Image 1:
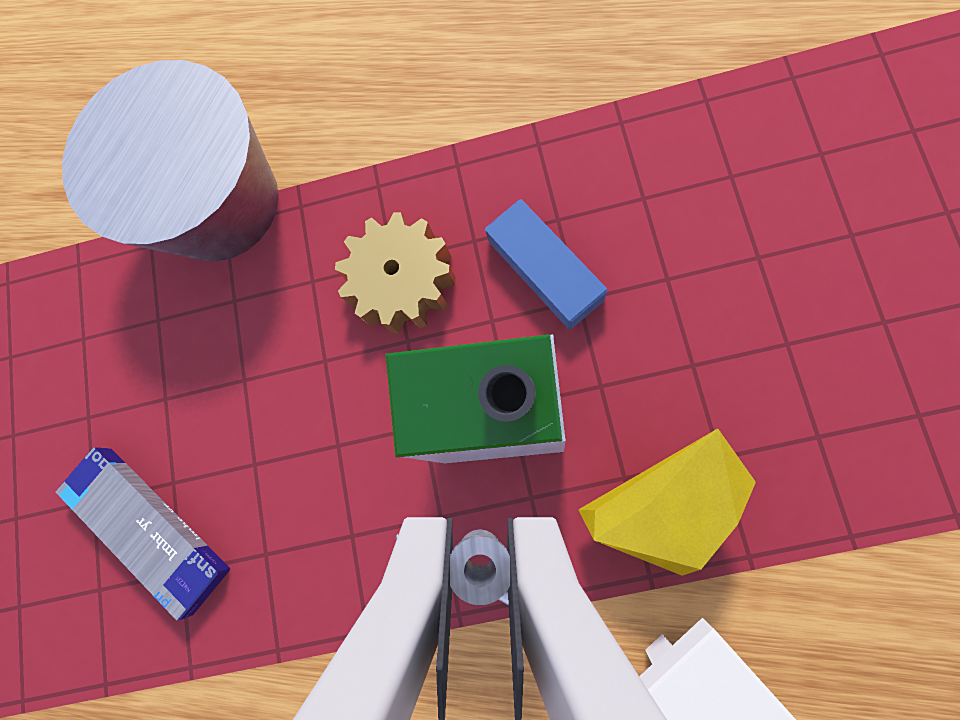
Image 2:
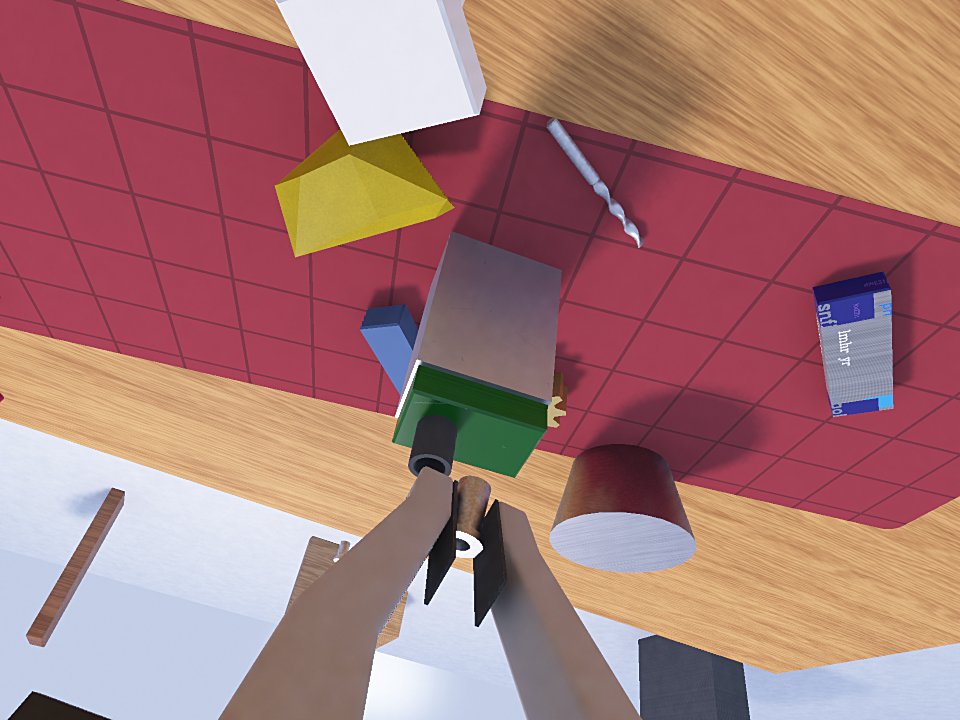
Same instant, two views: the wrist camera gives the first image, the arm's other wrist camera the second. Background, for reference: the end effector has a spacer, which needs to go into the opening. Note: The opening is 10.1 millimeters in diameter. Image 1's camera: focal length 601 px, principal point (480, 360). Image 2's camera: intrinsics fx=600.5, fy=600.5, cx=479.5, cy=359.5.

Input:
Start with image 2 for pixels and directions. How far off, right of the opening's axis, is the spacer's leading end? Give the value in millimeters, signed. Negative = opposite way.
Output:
13.6

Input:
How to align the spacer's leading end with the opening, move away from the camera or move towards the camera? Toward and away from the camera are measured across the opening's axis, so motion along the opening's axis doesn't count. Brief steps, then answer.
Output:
Leading end at (474, 486), opening at (429, 468)
Gap along the axis ≈ 25.4 mm
Pushed straight in, it lands at (483, 413)
Its miss has a component of 62.0 px towards the camera
Scale that way ≈ 2.07 px/mm
Offset = 62.0 / 2.07 = 30.0 mm
So: Away

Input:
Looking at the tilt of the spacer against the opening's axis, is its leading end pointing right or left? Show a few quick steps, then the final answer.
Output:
Leading end at (474, 486)
10 mm back along its center line: (465, 519)
If it were straight, that would be at (470, 520)
The difference has a component of 5.1 px left
At about 4.06 px/mm, that's 5.1 / 4.06 = 1.3 mm
Its back end leans asin(1.3 / 10) = 7° that way, so its leading end points right
So: Right

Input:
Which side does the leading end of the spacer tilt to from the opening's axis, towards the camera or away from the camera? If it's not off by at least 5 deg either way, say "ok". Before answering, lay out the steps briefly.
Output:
Leading end at (474, 486)
10 mm back along its center line: (465, 519)
If it were straight, that would be at (470, 520)
The difference has a component of 0.4 px away from the camera
At about 2.24 px/mm, that's 0.4 / 2.24 = 0.2 mm
Its back end leans asin(0.2 / 10) = 1° that way, so its leading end points towards the camera
So: ok
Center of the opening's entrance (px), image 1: (506, 393)
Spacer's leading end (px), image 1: (480, 551)
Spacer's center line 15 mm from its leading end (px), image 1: (480, 568)
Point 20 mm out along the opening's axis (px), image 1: (499, 393)
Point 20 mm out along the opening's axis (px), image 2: (419, 522)
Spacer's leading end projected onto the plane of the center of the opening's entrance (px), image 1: (491, 524)

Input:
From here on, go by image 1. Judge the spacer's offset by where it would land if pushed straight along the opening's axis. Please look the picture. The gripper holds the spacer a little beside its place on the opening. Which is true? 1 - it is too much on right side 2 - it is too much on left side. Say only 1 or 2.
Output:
2

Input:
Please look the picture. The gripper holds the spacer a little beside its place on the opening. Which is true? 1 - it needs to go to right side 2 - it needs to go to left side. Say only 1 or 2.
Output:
1
